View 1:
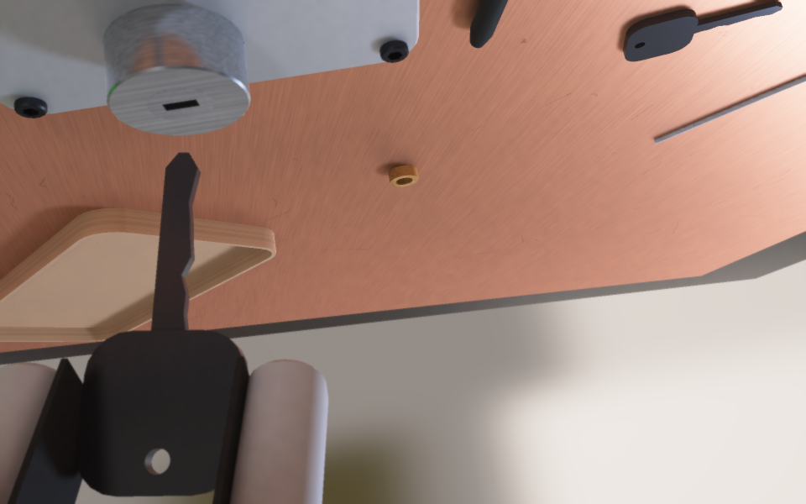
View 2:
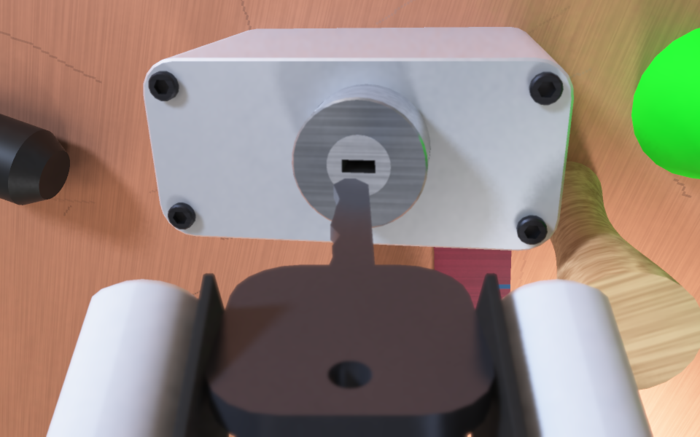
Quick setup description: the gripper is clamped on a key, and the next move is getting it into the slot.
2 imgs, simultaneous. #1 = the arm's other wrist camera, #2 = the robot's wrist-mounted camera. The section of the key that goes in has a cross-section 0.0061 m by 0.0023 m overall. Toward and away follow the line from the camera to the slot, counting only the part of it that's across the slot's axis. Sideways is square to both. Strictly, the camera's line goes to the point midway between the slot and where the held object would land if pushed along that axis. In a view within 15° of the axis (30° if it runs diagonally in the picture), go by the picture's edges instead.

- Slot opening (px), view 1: [181, 104]
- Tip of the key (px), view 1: [185, 155]
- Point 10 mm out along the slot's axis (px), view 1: [185, 153]
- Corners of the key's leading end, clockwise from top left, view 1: [178, 152], [188, 152], [192, 157], [182, 157]
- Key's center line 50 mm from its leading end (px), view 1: [162, 436]
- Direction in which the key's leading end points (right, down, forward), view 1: [-0.01, -0.96, 0.28]
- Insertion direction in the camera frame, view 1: [-0.17, -0.95, 0.27]
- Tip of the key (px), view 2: [350, 184]
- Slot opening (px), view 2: [358, 166]
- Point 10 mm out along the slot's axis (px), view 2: [350, 184]
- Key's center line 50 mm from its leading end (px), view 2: [350, 362]
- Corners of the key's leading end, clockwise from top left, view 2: [344, 178], [355, 178], [355, 191], [344, 191]
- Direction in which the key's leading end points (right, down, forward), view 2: [0.00, -0.39, 0.92]
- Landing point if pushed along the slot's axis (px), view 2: [358, 166]
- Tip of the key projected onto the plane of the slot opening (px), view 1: [181, 104]
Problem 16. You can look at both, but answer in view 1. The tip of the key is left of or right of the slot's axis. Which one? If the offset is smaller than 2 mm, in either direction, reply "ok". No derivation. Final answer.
ok
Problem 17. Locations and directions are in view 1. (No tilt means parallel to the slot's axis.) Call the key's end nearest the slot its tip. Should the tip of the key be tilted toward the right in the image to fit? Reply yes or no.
no
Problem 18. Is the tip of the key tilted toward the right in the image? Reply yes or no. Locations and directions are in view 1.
yes
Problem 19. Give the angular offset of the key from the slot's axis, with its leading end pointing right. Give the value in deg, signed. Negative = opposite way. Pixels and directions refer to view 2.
-8
